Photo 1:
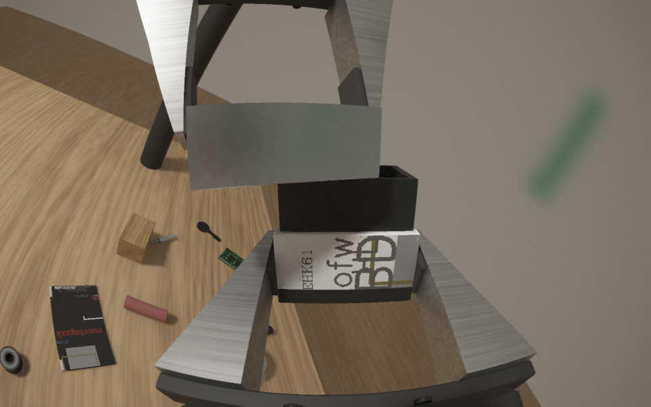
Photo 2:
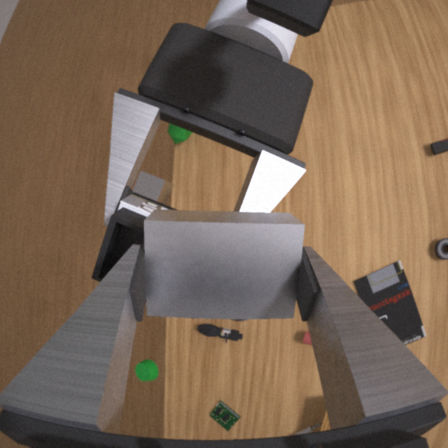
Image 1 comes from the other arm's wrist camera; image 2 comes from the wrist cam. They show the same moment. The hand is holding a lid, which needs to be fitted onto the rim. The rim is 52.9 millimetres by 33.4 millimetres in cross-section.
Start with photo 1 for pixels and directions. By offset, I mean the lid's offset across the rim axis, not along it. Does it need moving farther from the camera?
Yes.
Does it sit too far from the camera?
No.
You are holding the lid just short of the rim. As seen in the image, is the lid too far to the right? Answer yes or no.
No
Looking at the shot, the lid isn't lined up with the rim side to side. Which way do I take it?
Right
